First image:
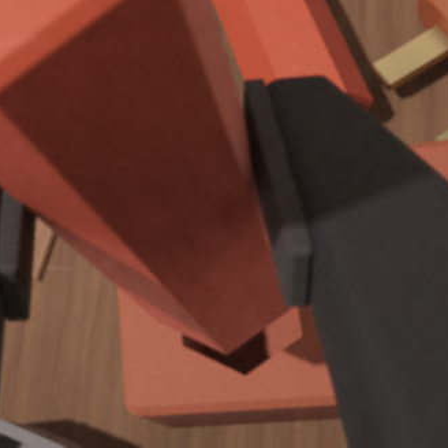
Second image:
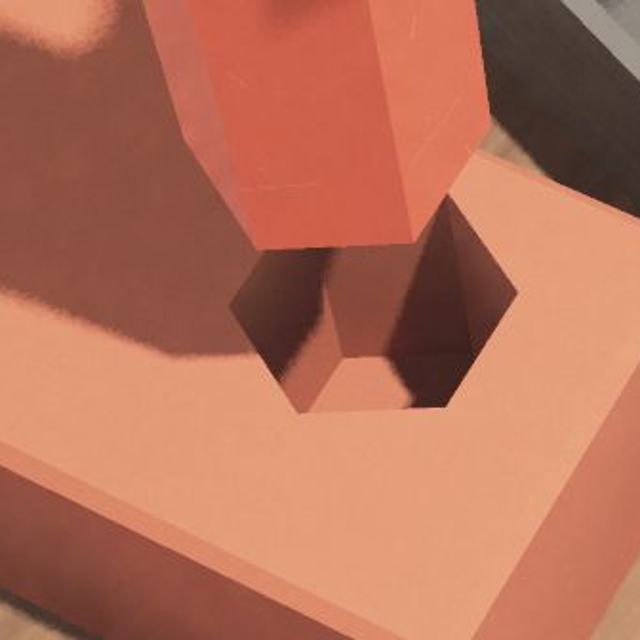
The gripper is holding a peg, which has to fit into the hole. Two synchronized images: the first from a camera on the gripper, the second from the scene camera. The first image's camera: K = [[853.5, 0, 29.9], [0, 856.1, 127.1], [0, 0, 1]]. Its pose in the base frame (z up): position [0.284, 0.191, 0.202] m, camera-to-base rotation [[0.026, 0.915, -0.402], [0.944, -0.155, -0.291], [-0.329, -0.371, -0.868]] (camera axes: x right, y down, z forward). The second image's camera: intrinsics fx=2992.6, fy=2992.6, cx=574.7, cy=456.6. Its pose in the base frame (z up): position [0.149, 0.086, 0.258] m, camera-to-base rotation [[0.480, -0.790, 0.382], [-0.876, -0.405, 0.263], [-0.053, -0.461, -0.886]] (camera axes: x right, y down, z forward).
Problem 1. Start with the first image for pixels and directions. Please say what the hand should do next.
It's lined up and straight, so guide it straight in.
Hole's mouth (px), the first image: (236, 306)
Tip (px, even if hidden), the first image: (219, 279)
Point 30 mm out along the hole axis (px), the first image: (214, 271)
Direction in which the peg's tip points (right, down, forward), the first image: [0.33, 0.37, 0.87]
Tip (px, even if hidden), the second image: (338, 138)
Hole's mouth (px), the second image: (372, 299)
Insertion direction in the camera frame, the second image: [0.05, 0.46, 0.89]
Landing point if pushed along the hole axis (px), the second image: (374, 297)
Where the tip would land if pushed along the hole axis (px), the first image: (237, 308)
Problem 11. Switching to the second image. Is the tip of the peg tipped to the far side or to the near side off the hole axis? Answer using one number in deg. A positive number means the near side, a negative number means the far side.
0
